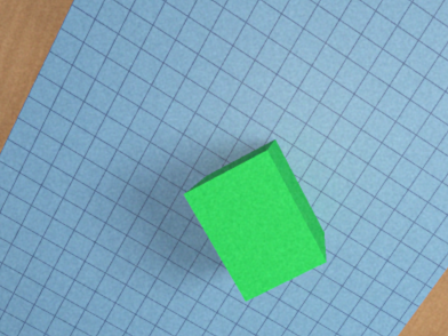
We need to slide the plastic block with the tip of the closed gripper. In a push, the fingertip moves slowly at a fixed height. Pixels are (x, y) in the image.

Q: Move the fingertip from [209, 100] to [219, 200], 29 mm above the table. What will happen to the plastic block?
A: It slides, and turns counterclockwise by about 15° (seen from above).
